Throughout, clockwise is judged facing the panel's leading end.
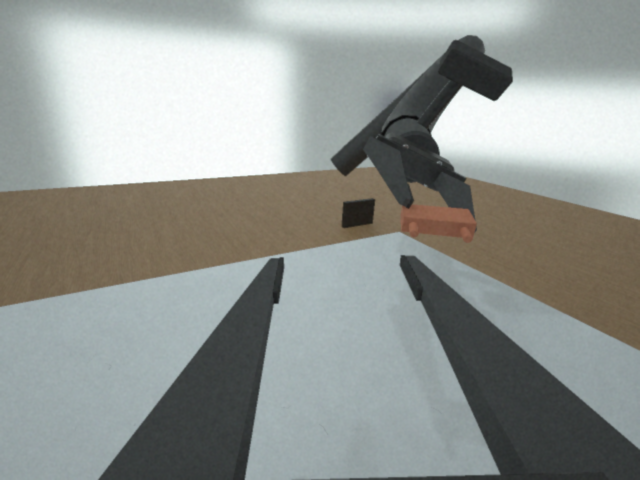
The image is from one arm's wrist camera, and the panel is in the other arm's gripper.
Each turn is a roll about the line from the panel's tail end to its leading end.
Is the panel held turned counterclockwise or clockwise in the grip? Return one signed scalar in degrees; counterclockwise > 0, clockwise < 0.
23
